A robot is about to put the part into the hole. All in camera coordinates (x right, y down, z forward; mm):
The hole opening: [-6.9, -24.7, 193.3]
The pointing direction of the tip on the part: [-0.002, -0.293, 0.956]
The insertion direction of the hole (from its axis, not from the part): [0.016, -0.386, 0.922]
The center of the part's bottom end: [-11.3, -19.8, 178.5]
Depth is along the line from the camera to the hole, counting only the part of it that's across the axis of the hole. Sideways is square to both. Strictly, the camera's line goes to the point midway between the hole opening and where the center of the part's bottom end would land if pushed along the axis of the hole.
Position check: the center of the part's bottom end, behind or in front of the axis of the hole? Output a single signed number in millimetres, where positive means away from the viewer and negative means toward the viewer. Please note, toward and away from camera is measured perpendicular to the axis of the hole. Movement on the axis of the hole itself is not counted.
-0.2

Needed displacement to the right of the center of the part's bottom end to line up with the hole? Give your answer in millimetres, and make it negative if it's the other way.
4.3

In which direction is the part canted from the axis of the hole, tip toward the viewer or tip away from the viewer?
away
